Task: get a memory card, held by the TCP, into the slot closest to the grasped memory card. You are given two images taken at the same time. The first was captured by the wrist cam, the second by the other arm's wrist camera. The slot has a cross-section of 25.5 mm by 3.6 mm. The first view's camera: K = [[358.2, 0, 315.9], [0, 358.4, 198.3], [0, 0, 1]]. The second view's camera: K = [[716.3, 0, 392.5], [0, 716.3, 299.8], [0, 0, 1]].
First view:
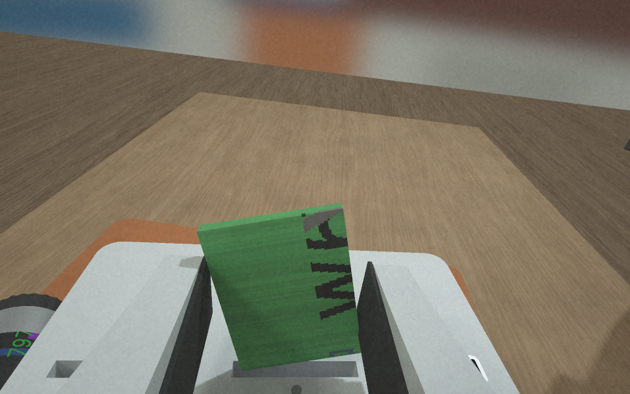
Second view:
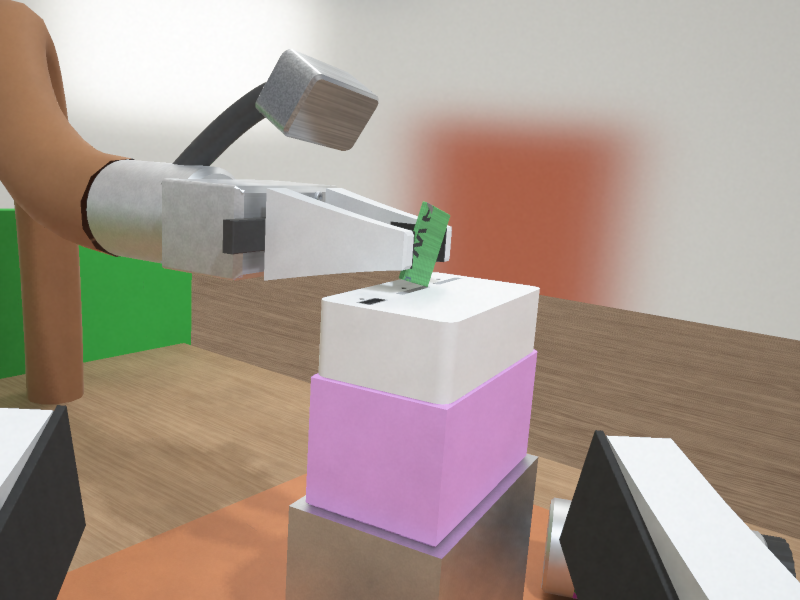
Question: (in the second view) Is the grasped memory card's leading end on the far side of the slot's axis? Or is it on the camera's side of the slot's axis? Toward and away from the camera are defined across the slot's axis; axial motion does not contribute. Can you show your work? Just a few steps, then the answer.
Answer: The second view: lower end at [413, 282], slot at [413, 290]
The first view: lower end at [301, 358], slot at [295, 369]
Let g be the gap along the axis, d the offset away from the second view's camera, and s the offset to the right in the second view
s ≈ -0.2 mm
In the second view it looks 2.9 mm out along the axis: 0.98 g + 0.18 d = 2.9
In the first view it looks 0.9 mm across the axis (right is positive): -0.82 d - 0.57 s = 0.9
Solving: g = 3.1 mm, d = -1.0 mm
Answer: Camera's side

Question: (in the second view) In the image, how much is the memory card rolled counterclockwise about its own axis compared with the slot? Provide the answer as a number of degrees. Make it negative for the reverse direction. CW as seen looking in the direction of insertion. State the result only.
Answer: -1

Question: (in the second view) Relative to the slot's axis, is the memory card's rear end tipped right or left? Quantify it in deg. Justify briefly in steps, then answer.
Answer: Lower end at [413, 282]
30 mm back along its center line: [435, 213]
If it were straight, that would be at [418, 209]
The difference has a component of 17.3 px right
At about 2.46 px/mm, that's 17.3 / 2.46 = 7.0 mm
Its rear end leans asin(7.0 / 30) = 13° that way, so its lower end points left
Answer: Right, 13°

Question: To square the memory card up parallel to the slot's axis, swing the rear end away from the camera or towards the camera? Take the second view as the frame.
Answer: Towards
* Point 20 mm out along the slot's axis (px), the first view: [304, 299]
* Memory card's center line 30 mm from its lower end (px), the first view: [272, 226]
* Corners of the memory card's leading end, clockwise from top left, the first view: [243, 363], [360, 345], [362, 353], [241, 371]
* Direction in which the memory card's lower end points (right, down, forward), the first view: [0.15, 0.91, 0.40]
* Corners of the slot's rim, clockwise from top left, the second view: [395, 293], [423, 285], [431, 286], [402, 294]
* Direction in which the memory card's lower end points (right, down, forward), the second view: [-0.30, 0.95, 0.04]
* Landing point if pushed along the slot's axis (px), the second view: [413, 290]
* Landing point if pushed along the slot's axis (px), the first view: [300, 368]
